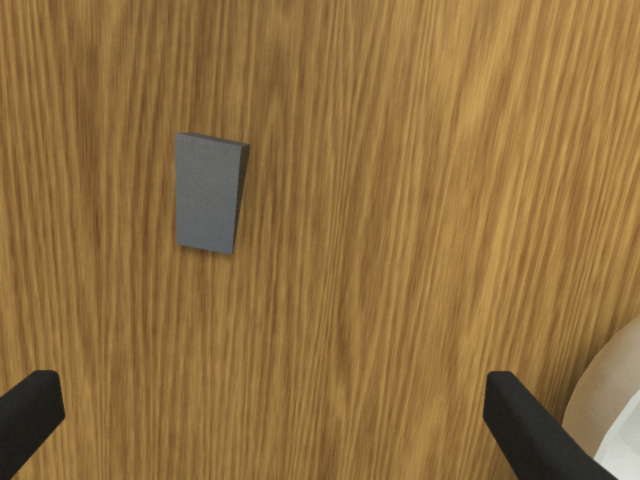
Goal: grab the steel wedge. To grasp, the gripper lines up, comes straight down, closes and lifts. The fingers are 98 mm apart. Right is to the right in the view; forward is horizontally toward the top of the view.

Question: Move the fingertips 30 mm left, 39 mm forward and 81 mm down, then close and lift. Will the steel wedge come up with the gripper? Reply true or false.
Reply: true

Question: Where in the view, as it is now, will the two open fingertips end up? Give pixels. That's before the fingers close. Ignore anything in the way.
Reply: (87, 183) and (339, 184)

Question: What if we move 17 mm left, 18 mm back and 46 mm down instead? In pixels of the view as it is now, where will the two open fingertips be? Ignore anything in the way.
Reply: (95, 364) and (381, 365)

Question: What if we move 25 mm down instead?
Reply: (111, 344) and (452, 345)
